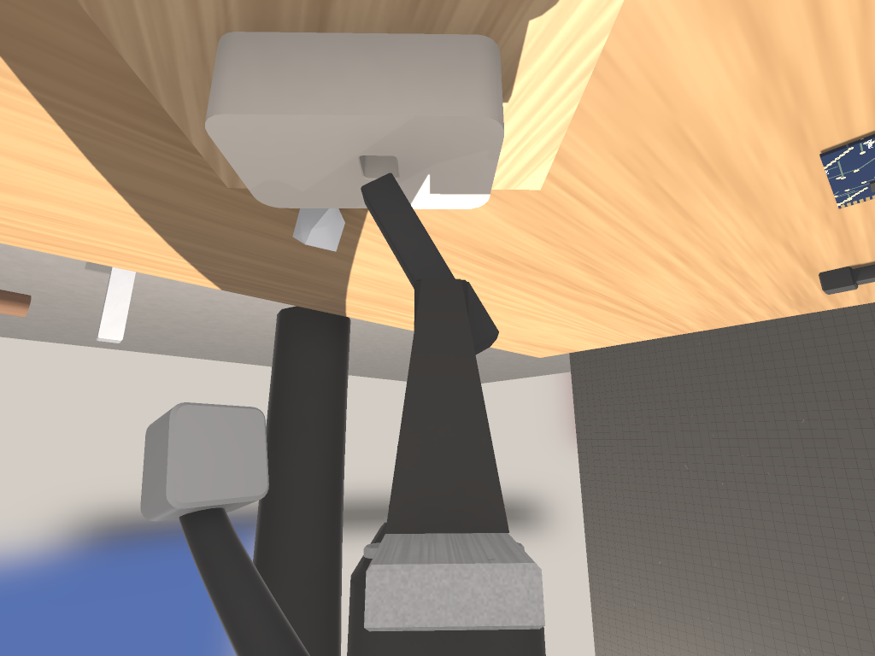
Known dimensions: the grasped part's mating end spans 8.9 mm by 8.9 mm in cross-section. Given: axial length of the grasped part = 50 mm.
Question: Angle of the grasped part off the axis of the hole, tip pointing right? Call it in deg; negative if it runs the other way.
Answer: -29
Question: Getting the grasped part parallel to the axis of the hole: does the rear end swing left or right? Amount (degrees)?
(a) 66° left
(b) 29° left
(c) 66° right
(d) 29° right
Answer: b
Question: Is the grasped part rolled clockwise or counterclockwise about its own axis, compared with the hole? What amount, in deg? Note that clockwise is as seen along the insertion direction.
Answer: 0°
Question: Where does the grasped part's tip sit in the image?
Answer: [377, 188]
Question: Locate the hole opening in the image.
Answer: [379, 168]
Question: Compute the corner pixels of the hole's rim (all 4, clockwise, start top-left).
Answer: [358, 156], [396, 156], [398, 179], [364, 178]
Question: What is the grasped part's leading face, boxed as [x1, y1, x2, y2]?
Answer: [359, 171, 394, 204]
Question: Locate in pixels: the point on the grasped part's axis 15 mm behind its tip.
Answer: [405, 235]
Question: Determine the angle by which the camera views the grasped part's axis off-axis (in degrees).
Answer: 60
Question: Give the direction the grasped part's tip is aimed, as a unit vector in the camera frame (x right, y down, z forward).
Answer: [-0.49, -0.85, 0.18]
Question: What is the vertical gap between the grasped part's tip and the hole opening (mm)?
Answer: 6.1
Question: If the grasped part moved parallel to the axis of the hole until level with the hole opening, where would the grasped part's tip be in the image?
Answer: [378, 168]
